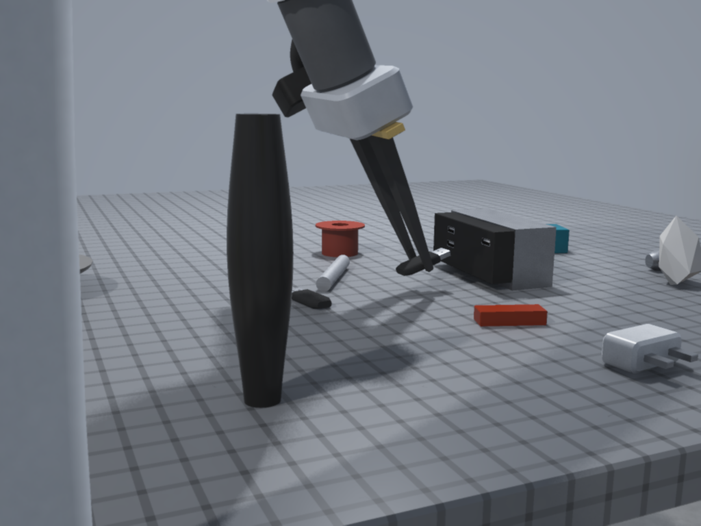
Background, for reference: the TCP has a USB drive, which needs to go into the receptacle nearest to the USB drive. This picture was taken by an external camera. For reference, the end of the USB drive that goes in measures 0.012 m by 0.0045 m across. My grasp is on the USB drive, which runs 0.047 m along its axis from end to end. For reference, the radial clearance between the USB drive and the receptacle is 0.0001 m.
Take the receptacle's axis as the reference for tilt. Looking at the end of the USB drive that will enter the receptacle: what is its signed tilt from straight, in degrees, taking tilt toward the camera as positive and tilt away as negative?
-6°
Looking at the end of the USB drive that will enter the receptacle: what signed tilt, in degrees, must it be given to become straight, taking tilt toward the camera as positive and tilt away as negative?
6°
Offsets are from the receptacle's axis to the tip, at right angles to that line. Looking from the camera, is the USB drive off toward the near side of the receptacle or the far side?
Far side
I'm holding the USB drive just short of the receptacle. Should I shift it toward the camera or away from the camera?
I should shift it toward the camera.
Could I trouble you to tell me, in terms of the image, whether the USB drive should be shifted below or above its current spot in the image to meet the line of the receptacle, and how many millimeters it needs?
Above, 5.7 mm
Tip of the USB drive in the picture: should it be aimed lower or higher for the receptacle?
lower
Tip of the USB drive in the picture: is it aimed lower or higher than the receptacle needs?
higher
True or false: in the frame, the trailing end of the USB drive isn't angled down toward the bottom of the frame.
False
